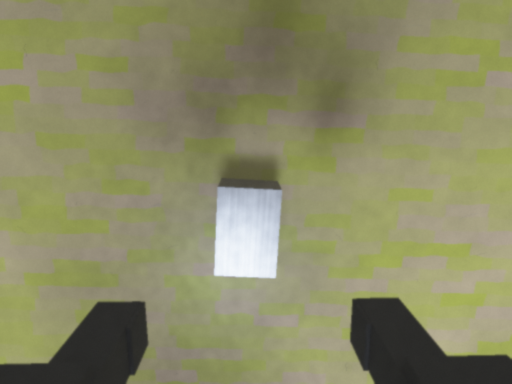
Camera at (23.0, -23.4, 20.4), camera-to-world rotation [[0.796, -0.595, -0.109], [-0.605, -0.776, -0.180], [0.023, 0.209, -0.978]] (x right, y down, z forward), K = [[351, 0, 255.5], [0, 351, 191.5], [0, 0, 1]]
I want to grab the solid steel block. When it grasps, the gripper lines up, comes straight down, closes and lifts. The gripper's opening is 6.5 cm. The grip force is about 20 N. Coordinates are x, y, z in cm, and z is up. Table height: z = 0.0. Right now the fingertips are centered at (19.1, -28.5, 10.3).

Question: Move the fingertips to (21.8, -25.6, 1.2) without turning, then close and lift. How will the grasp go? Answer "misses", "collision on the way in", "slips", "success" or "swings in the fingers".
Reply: misses
